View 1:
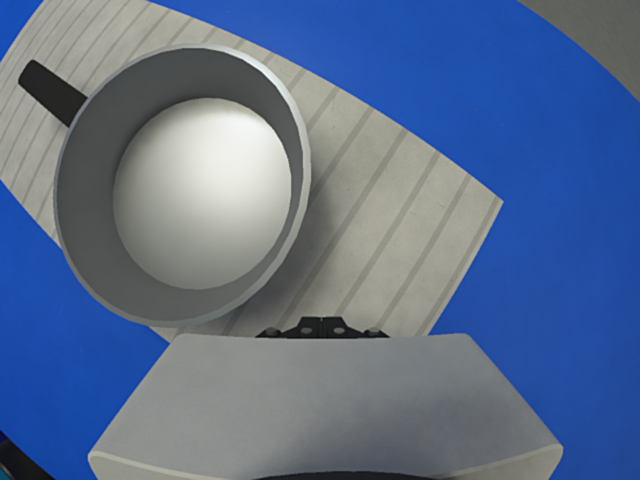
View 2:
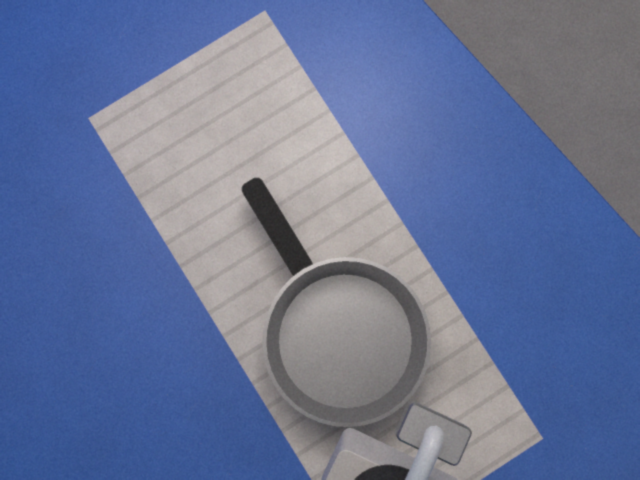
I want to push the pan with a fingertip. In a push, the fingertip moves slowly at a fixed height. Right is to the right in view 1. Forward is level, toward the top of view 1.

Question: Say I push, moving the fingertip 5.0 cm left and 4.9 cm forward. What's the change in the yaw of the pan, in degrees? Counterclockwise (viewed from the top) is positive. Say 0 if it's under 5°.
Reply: 0

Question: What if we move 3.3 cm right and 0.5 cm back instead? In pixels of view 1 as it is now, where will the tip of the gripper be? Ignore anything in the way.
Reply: (385, 344)

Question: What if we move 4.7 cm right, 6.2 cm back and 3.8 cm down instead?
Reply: (389, 405)
